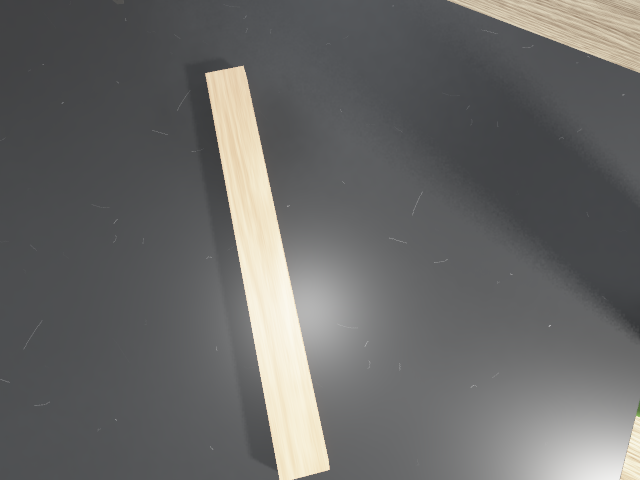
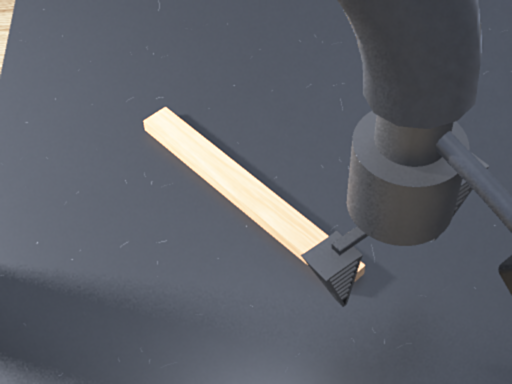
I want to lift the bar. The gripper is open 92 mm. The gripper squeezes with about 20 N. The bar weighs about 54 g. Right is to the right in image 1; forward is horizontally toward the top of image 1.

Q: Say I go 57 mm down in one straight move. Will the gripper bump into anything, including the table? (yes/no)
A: yes
